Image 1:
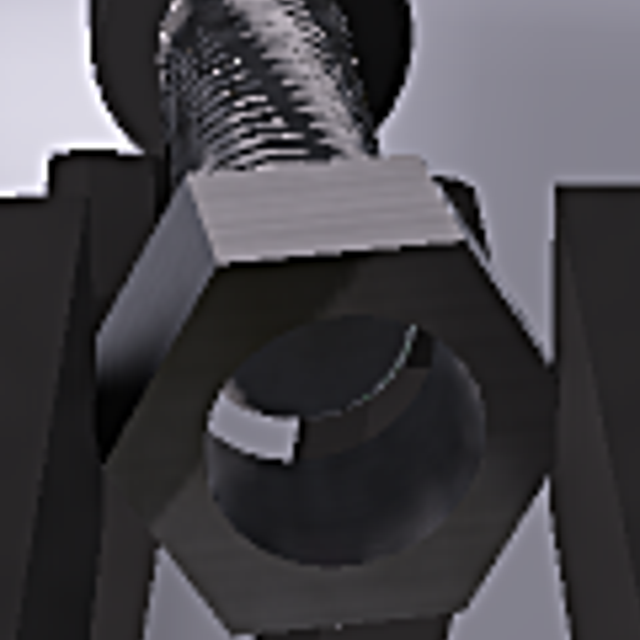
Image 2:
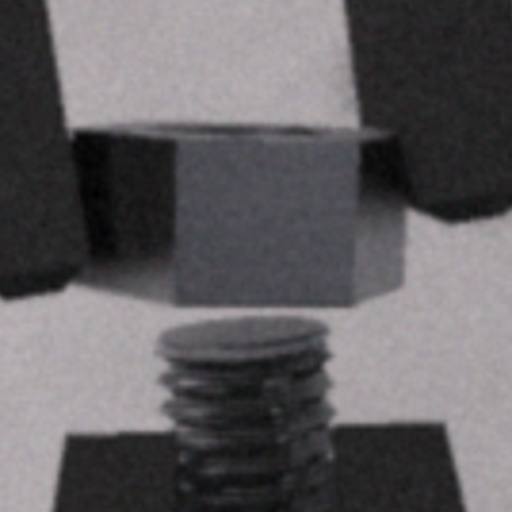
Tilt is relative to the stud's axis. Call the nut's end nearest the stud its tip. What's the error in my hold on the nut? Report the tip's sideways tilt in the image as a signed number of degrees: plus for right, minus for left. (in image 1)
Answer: -6°
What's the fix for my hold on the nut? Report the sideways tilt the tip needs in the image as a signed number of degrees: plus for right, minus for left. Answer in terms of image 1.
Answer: 6°
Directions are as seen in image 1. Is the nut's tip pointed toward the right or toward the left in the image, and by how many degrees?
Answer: Toward the left, 6°
